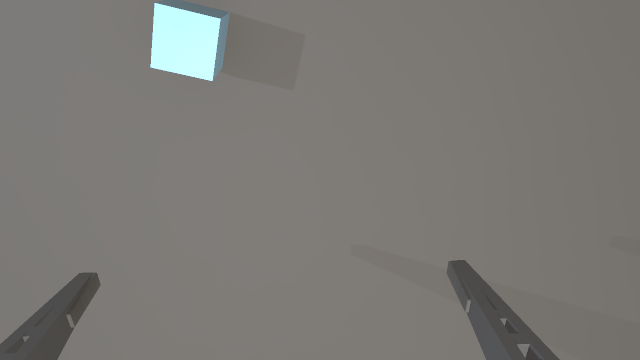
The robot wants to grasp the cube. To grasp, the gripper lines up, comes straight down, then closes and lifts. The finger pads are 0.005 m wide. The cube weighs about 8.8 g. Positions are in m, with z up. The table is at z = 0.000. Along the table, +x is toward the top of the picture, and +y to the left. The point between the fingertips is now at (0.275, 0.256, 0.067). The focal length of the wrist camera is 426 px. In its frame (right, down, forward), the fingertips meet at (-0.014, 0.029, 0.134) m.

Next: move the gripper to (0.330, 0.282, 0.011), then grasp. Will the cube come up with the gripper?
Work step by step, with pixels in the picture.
Open fingertips: (56, 60) and (353, 55)
Their height above the table: 0.011 m
Way in: clear.
The fingers overlap it by 0.010 m from their tips.
Width at the pads: 0.021 m
Once gripped, the pads press on it about 5° from head-on.
Weight: about 8.8 g
Center of mass: (191, 38), 0.008 m horizontally from the middle of where it's gripped
The pads can hold that.
Answer: Yes
